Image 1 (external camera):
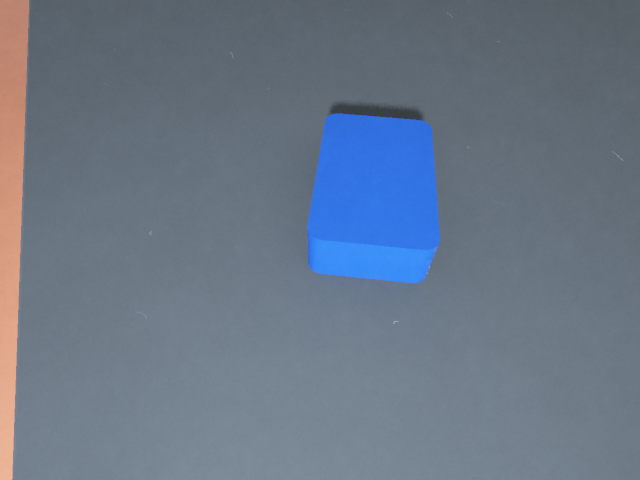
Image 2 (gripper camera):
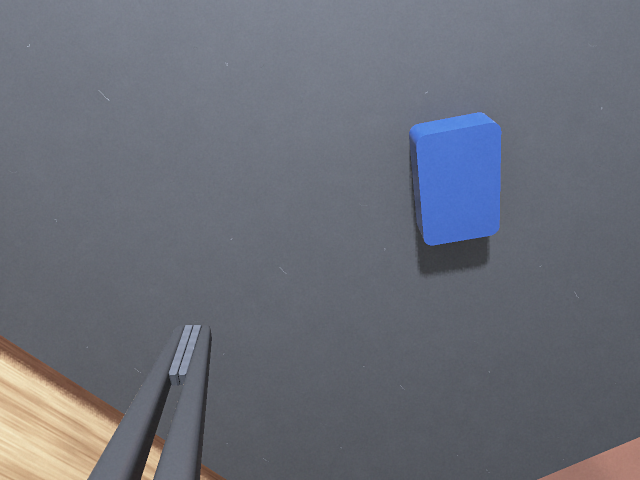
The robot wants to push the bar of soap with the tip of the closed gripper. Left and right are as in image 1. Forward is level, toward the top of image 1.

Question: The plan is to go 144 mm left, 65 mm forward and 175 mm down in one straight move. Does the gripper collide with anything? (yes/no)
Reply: yes
